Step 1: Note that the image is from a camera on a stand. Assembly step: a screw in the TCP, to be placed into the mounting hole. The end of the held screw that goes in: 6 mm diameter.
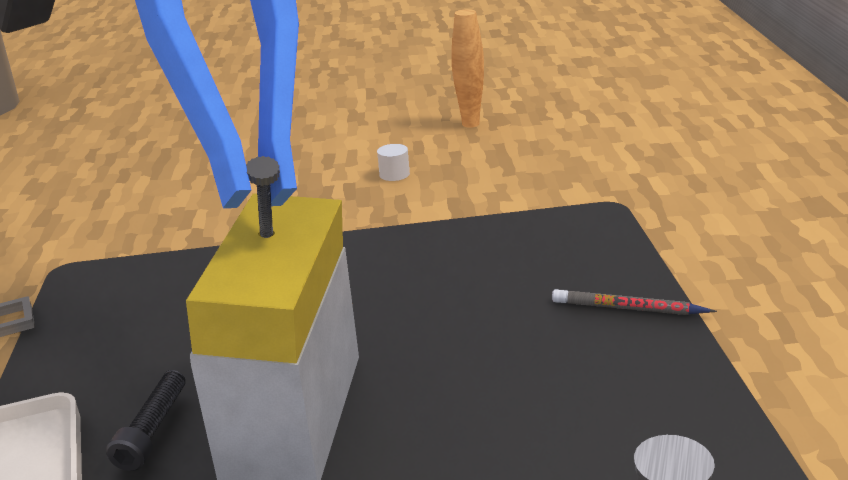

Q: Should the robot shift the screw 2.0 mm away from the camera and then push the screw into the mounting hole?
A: Not yet. Swing the screw's back end 16° away from the camera, pivoting on its tip. Then make that move, and push it straight in.
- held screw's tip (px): (266, 233)
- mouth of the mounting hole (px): (266, 233)
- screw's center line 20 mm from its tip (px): (264, 201)
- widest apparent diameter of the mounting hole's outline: 17 px
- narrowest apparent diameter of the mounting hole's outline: 8 px
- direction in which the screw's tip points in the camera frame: [-0.07, 0.70, 0.71]
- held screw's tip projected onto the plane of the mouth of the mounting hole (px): (266, 235)
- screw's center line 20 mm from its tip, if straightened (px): (263, 194)
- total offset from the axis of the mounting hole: 2.0 mm
